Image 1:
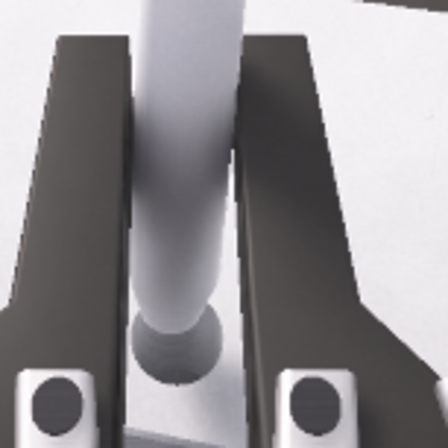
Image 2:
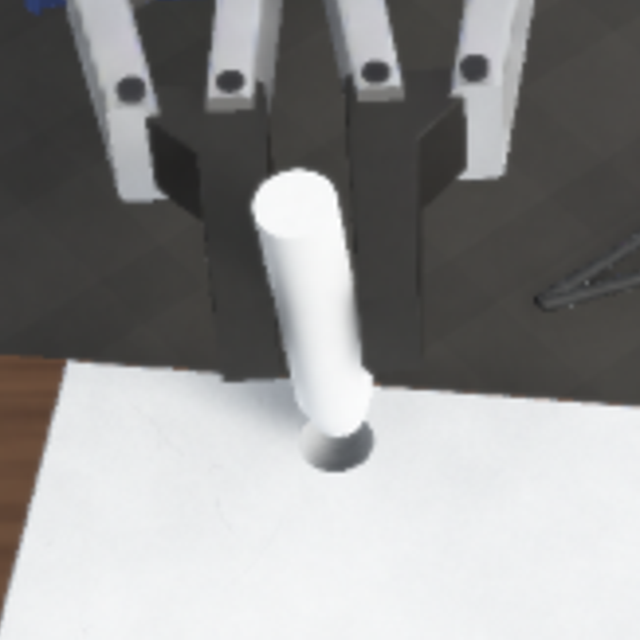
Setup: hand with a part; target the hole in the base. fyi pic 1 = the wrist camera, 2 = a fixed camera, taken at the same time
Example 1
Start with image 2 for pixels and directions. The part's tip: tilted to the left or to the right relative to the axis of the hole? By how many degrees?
right, 4 degrees
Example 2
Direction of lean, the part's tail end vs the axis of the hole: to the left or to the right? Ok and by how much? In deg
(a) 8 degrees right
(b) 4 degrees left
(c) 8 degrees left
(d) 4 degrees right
b
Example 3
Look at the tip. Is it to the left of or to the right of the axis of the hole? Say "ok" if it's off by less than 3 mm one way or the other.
ok
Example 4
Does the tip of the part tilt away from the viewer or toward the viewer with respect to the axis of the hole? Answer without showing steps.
away
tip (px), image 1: (170, 303)
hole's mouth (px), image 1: (176, 336)
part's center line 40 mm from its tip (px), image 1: (187, 60)
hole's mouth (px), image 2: (336, 441)
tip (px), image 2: (338, 414)
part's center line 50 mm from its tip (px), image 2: (299, 226)
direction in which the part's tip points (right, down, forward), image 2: [0.07, 0.55, 0.83]
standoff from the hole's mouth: 6.9 mm
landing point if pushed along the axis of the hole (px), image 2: (341, 441)
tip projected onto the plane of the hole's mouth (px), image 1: (170, 336)
